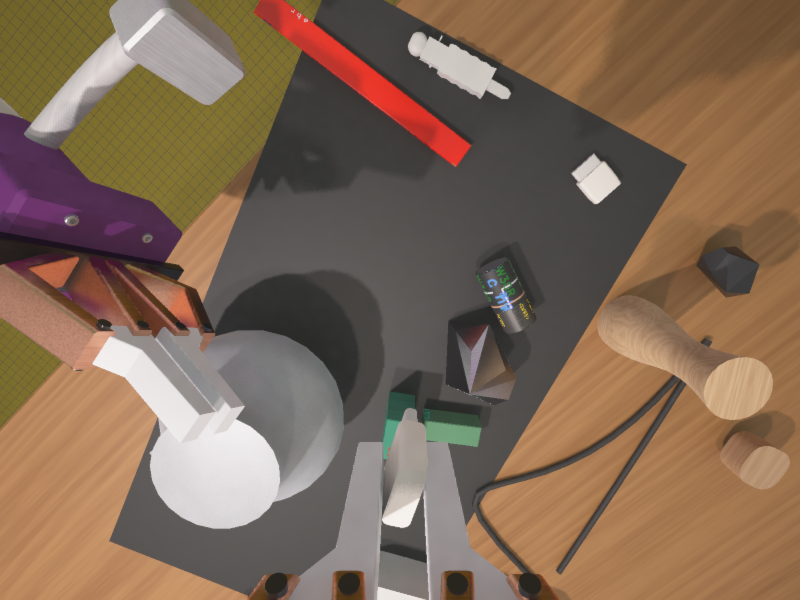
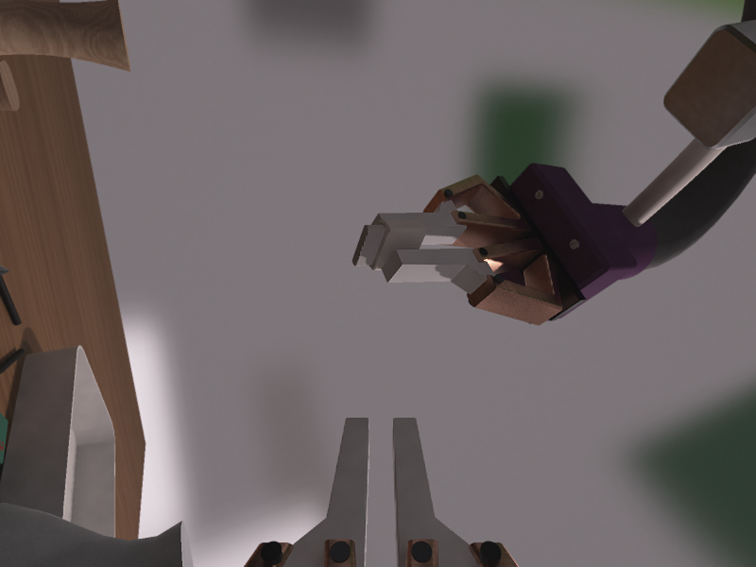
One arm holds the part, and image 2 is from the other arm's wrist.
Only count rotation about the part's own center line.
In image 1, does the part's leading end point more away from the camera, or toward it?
away
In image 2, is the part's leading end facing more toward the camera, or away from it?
toward
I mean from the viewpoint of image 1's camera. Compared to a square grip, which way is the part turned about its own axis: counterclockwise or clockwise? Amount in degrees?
clockwise, 15°
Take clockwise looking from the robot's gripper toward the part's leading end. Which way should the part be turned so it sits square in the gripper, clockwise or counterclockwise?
counterclockwise
